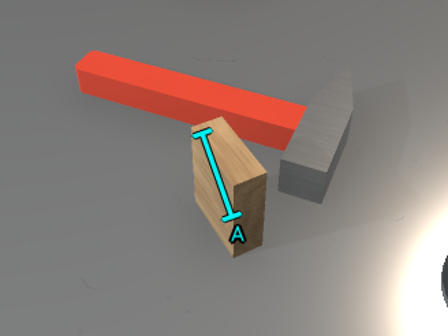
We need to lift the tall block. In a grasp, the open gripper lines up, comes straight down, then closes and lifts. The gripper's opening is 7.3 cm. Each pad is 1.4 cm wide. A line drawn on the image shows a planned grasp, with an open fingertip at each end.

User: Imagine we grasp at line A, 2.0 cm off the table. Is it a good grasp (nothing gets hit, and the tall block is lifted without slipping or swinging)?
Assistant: No.
